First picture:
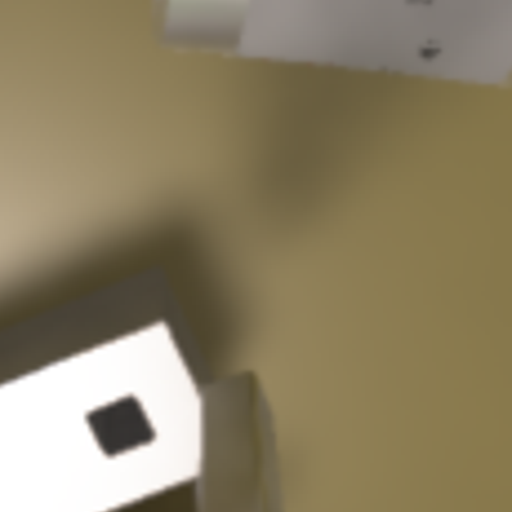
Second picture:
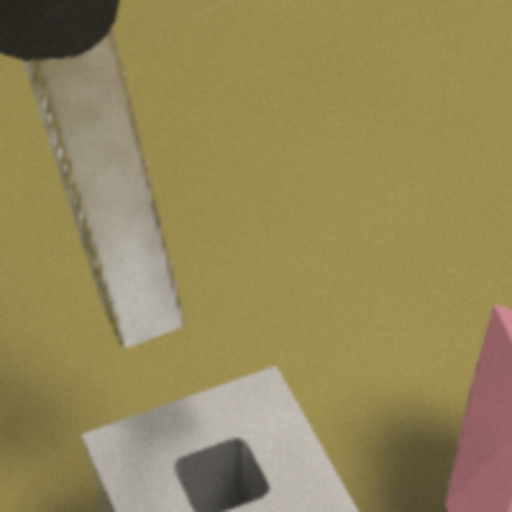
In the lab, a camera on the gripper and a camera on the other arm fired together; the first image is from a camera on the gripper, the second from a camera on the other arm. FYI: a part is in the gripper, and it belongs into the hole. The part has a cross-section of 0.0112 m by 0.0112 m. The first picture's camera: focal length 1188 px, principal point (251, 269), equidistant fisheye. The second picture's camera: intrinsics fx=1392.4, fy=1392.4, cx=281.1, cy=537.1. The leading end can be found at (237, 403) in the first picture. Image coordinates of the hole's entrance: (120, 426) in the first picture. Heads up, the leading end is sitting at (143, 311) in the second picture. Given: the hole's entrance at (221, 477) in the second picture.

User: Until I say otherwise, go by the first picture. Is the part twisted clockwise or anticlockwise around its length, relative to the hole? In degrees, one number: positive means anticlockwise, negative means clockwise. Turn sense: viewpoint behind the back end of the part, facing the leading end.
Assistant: -1
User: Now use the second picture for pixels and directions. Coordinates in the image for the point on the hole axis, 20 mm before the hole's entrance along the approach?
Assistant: (212, 398)
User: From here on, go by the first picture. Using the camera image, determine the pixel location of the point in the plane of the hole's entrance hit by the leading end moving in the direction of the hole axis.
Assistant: (231, 372)
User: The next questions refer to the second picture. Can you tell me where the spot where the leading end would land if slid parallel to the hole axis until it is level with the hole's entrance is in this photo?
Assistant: (152, 367)
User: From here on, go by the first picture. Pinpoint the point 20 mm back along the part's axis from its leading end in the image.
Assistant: (239, 447)
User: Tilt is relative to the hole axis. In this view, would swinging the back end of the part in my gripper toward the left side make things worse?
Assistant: Yes
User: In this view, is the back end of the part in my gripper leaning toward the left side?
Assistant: Yes
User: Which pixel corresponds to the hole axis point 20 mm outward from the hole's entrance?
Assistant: (118, 475)
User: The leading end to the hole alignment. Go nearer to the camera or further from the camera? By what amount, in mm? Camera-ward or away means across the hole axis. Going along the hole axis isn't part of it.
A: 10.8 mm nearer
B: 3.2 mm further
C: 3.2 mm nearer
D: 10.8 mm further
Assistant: D
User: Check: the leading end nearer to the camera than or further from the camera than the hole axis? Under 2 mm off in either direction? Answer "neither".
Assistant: Nearer
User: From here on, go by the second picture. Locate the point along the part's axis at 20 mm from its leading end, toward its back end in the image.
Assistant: (119, 226)
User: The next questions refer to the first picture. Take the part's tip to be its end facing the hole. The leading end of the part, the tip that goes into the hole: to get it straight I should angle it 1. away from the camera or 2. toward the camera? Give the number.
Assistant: 2
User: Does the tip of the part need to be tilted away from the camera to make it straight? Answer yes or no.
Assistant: no
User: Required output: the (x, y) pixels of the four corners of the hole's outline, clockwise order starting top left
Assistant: (78, 412), (135, 390), (161, 440), (105, 462)
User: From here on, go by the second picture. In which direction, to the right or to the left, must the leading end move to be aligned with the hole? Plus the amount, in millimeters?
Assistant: Right, 8.8 mm
